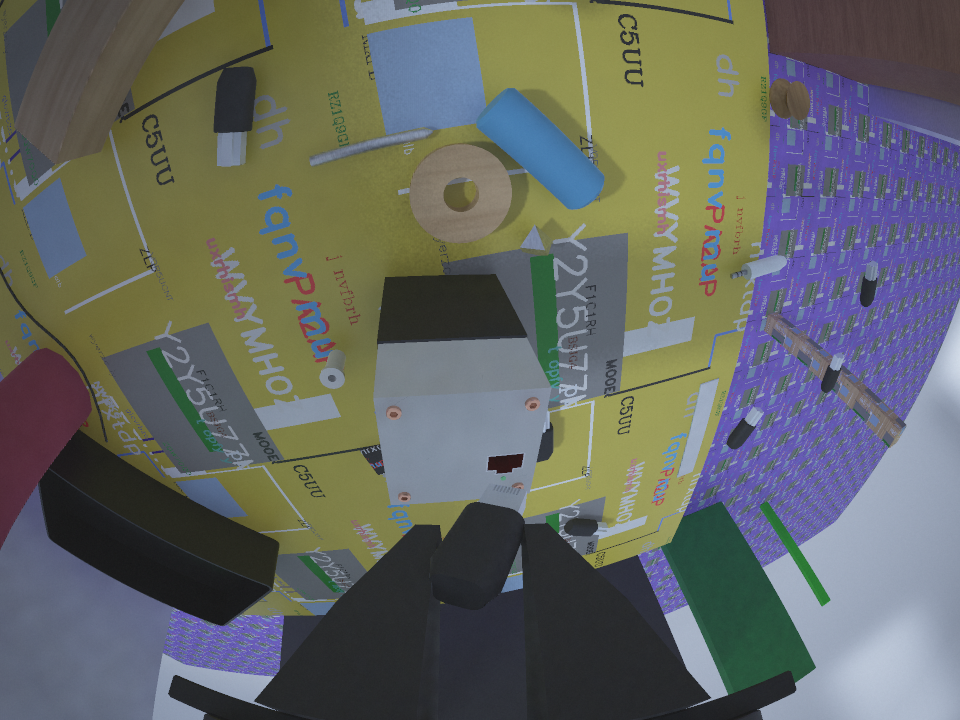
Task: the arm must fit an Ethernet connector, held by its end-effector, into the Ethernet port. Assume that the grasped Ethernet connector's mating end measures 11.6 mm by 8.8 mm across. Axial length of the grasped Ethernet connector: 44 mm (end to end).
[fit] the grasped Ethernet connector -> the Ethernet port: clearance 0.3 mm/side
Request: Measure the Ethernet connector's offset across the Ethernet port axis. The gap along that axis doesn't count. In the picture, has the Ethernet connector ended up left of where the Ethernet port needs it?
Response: Yes
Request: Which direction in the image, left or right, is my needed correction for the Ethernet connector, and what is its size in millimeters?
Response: Right, 2.1 mm
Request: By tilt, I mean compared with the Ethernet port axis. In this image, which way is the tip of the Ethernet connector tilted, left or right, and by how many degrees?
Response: Right, 21.0 degrees
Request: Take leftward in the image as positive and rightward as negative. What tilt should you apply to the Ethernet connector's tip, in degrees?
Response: 21.0°
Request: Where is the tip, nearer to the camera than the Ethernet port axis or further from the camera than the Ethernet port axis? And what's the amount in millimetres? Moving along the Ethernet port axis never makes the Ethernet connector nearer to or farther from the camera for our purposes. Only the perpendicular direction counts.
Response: Nearer, 7.2 mm
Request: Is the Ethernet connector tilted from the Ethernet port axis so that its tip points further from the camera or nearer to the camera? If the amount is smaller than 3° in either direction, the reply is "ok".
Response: Further
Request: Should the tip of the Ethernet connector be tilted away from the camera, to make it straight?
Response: No
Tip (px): (507, 495)
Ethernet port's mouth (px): (505, 462)
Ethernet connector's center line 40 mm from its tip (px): (462, 582)
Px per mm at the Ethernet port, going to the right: 2.9
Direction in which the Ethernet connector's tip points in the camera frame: [0.31, -0.18, 0.93]
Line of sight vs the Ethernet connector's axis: 33.9°
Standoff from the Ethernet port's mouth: 19.1 mm
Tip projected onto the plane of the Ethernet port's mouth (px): (495, 450)
